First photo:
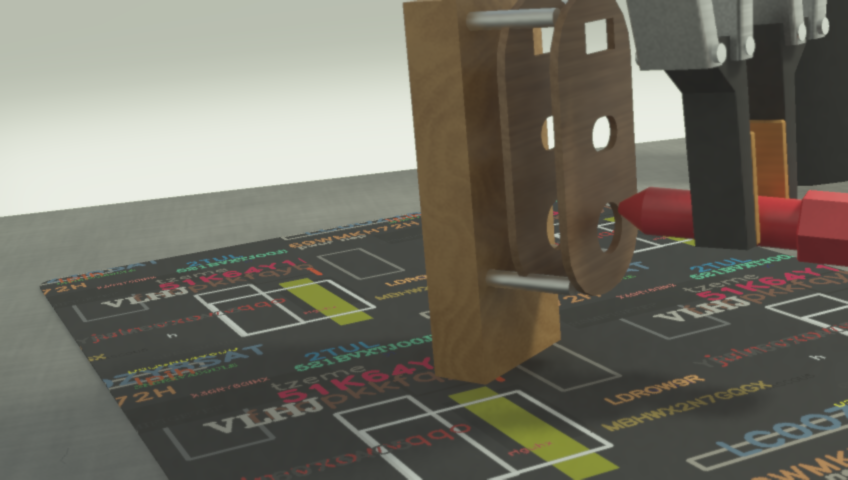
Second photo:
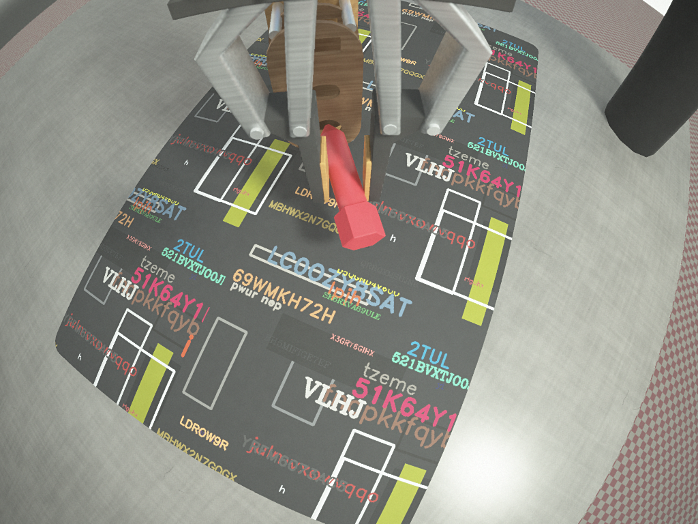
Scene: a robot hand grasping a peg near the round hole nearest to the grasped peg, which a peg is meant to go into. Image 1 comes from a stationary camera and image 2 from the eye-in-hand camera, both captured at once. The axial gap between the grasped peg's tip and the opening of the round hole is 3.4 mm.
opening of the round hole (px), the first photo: (610, 228)
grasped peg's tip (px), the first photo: (619, 207)
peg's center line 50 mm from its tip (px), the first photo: (803, 225)
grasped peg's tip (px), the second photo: (327, 126)
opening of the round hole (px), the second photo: (327, 129)
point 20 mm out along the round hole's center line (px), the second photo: (330, 158)
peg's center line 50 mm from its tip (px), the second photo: (355, 211)
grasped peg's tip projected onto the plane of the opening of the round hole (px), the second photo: (327, 121)
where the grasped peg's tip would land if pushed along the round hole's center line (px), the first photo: (609, 207)

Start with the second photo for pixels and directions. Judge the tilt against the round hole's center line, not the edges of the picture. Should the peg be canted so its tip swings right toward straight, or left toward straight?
Right

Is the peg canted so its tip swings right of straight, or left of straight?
Left

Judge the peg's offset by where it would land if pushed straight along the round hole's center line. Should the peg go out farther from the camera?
Yes

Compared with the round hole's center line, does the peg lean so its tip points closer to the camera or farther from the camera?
closer

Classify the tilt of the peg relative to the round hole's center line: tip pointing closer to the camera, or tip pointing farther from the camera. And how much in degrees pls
closer, 5°

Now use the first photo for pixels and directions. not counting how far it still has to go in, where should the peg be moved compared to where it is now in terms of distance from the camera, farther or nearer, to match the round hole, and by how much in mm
farther, 1.5 mm

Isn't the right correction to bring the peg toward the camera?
No
